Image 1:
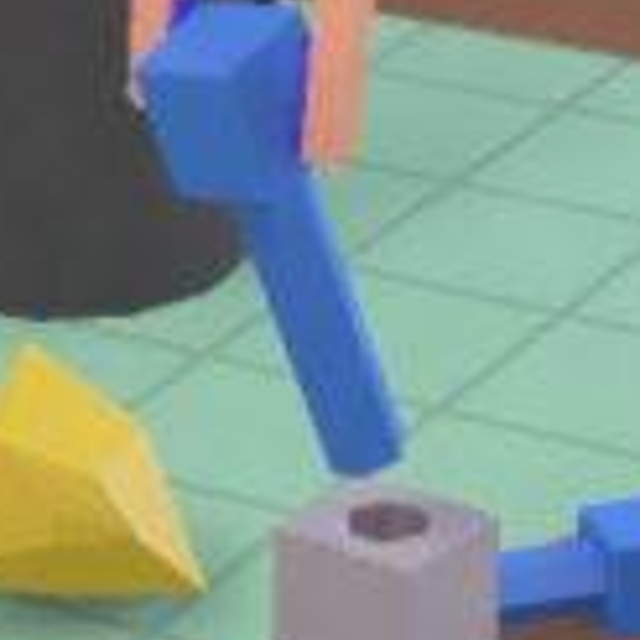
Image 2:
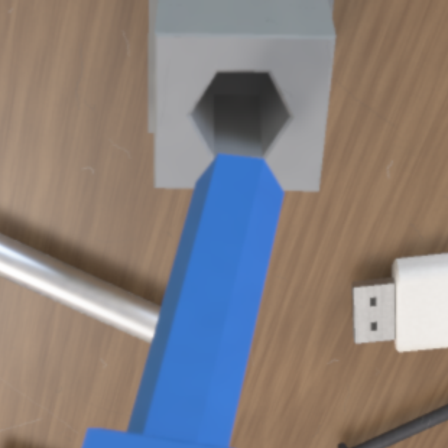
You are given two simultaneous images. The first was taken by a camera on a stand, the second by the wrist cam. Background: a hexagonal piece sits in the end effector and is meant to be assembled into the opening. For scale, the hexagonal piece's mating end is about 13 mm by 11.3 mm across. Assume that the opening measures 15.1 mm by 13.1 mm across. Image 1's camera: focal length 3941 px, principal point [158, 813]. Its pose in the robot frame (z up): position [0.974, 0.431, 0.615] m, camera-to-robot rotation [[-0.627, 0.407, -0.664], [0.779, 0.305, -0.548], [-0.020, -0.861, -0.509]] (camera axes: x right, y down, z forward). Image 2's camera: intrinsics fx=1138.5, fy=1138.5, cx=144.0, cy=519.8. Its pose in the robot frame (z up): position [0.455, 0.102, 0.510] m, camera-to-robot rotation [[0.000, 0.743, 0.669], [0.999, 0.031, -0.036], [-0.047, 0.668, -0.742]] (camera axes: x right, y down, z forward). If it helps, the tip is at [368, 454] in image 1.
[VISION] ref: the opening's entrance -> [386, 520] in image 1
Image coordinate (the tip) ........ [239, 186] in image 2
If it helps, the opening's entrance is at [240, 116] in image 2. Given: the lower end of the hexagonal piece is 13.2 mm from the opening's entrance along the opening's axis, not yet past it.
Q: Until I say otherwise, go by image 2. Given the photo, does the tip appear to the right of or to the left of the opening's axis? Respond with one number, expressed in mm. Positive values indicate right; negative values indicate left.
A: -0.4
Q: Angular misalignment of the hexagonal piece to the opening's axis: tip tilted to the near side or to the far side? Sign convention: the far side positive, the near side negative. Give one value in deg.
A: -15.7
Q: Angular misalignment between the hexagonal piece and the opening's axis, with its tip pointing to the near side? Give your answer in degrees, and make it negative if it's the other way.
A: 15.7
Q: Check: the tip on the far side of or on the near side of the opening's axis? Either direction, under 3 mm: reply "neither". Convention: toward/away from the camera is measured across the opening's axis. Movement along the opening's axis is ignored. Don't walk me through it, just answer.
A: Far side
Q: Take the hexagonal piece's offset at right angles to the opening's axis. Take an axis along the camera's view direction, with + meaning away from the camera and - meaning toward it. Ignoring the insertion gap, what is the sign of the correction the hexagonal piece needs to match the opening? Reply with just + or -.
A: -
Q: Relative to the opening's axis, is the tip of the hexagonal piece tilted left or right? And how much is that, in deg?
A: Right, 11.1 deg
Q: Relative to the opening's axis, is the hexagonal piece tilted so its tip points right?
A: Yes
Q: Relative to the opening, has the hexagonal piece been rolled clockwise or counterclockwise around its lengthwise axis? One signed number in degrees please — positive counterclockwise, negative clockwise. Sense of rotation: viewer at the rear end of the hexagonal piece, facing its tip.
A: 0.1
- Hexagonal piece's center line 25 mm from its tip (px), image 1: [319, 320]
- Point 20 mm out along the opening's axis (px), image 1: [387, 403]
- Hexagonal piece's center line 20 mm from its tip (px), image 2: [214, 287]
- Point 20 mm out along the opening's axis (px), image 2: [242, 175]
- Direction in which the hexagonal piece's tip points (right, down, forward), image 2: [0.21, -0.83, 0.51]
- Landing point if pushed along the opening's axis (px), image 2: [238, 148]
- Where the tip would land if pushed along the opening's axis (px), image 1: [367, 531]
